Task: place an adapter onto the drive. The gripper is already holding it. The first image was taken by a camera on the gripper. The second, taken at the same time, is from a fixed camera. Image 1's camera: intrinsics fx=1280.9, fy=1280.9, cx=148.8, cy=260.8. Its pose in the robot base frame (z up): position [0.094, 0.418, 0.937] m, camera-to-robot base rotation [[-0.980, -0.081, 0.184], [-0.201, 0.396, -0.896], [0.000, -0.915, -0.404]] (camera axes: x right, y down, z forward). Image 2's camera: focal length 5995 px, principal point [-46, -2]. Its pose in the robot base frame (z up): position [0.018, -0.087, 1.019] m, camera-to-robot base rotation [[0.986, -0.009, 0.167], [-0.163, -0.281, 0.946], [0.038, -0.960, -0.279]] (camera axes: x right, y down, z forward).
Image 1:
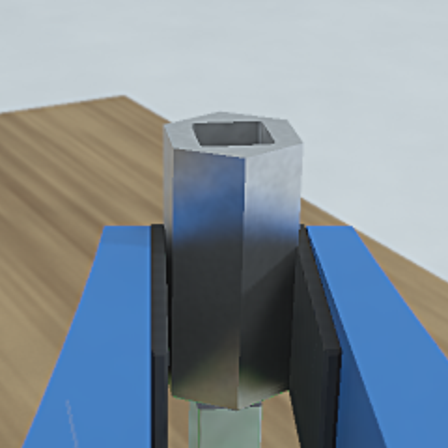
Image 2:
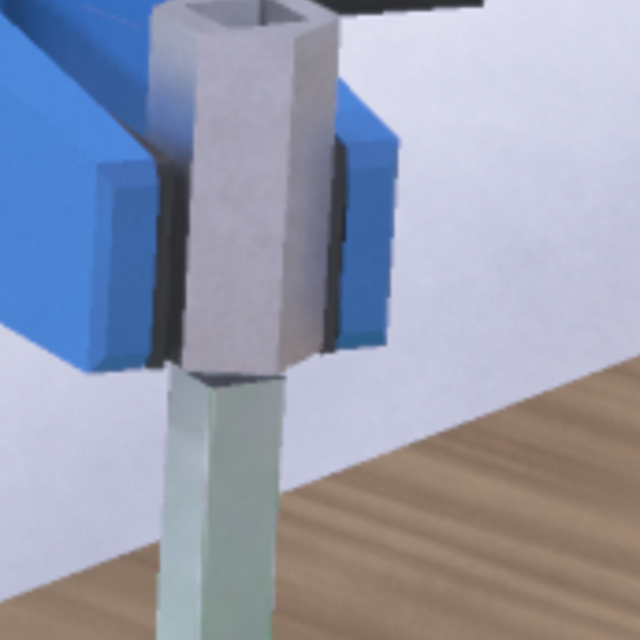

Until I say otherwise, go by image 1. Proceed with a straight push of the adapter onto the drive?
Yes. It's lined up and straight, so push it straight on.

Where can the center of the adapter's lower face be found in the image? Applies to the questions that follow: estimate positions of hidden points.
[225, 378]

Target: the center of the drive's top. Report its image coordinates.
[225, 392]

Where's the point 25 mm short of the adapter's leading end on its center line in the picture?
[232, 134]

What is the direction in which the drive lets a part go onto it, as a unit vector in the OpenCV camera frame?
[0.00, 0.91, 0.40]

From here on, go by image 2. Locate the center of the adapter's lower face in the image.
[228, 348]

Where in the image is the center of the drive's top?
[227, 369]

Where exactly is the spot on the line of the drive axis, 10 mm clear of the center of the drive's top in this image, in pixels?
[234, 237]

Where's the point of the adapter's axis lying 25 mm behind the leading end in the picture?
[246, 13]

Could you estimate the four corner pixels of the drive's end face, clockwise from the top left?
[167, 360], [243, 349], [288, 377], [211, 388]

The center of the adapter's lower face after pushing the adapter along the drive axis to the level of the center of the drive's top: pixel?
[227, 369]

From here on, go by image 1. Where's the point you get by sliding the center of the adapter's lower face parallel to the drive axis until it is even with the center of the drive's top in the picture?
[225, 392]
